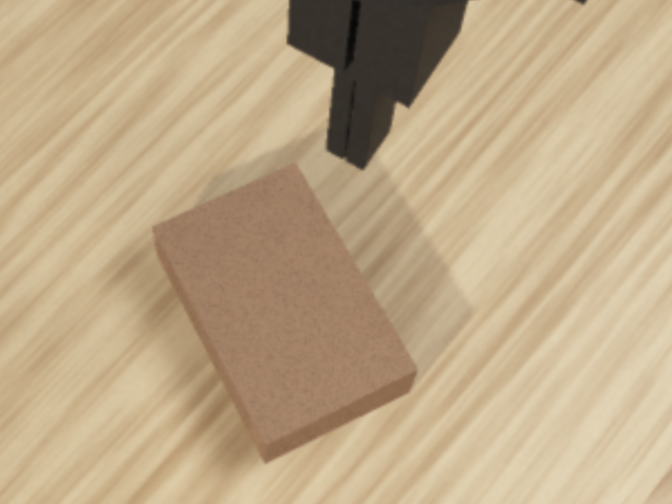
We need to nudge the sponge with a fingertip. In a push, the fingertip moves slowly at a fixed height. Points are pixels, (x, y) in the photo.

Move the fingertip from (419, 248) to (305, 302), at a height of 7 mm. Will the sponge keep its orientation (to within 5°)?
Yes.

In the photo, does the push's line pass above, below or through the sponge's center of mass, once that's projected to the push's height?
Through it

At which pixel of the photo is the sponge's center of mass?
(280, 309)
